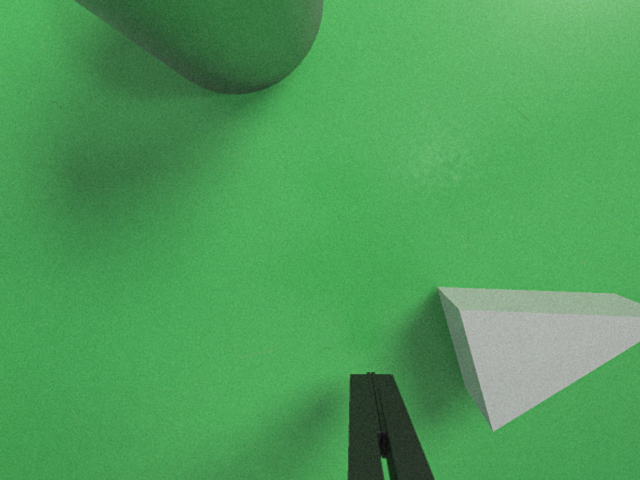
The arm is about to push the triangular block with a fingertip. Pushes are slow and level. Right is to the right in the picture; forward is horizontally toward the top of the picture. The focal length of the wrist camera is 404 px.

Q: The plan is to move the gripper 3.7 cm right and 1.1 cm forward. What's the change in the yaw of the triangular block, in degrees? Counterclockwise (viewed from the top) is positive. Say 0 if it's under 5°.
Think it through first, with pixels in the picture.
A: The push goes from (370, 382) to (490, 351).
In the picture, it goes mostly right.
The center of mass is at (521, 337). Projected to the push's height, it's at (525, 341).
The push's line passes through the center of mass.
Pushing right, through the center of mass, slides it with almost no turn.
Answer: 0

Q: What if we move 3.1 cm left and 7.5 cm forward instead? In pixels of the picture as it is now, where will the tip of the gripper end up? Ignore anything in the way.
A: (271, 145)

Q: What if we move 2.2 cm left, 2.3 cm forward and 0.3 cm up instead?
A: (300, 313)
